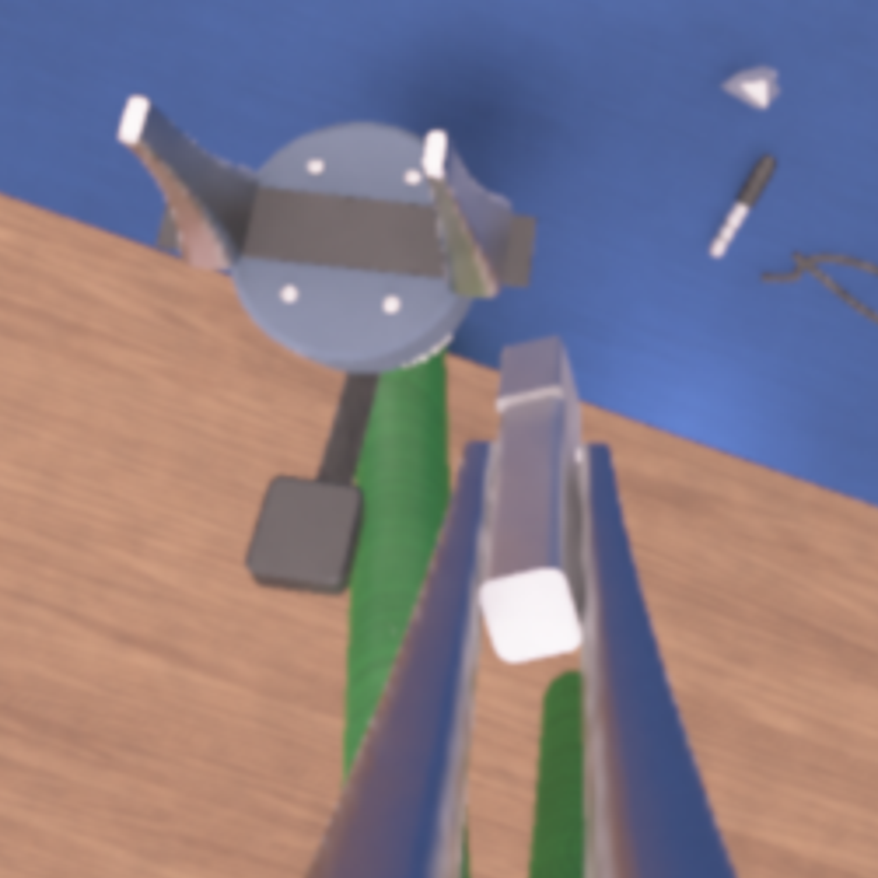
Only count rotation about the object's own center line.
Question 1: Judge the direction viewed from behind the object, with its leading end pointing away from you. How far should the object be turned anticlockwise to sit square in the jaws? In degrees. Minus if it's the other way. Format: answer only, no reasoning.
-16
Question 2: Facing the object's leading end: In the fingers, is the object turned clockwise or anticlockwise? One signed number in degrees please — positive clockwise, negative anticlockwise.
+16
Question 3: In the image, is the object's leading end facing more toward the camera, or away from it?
Away
